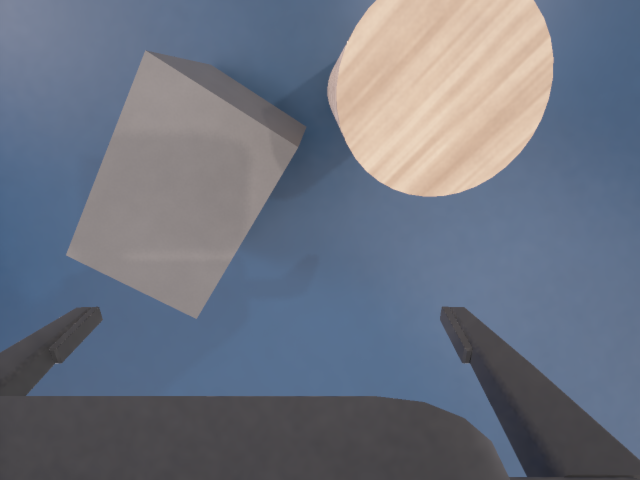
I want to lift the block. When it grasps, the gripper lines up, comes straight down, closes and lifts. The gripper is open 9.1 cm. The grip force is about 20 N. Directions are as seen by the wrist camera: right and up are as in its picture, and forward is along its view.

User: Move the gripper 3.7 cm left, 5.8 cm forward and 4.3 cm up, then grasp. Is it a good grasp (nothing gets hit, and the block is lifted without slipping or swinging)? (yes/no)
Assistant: yes

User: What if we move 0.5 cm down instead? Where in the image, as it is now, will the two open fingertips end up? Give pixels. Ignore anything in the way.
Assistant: [102, 331] and [440, 331]

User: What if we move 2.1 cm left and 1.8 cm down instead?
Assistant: [25, 379] and [363, 379]

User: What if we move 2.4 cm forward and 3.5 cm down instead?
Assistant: [144, 402] and [416, 402]

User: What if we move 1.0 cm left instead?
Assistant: [63, 312] and [401, 312]
